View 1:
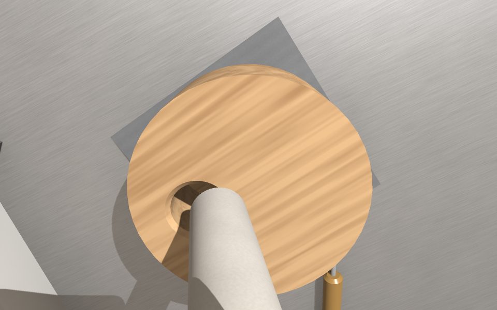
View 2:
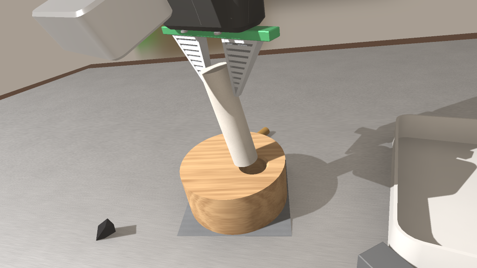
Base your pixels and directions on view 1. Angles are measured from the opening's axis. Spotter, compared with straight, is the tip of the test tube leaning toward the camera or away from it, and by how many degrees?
Away from the camera, 6°
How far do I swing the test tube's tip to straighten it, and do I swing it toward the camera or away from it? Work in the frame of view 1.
6°, toward the camera
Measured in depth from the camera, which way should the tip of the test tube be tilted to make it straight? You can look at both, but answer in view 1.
Toward the camera
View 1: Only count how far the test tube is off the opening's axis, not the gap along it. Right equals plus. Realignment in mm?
-8.2 mm
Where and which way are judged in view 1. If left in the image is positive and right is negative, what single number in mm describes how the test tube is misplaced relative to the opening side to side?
-8.2 mm
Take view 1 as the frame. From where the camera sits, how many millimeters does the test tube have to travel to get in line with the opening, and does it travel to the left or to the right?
8.2 mm, to the left
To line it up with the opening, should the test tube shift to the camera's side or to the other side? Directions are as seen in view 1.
the other side
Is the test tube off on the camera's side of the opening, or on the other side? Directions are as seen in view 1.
the camera's side
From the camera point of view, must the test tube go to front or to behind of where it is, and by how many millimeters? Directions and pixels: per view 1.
To behind, 2.0 mm
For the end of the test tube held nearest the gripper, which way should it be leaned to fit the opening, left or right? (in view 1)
left
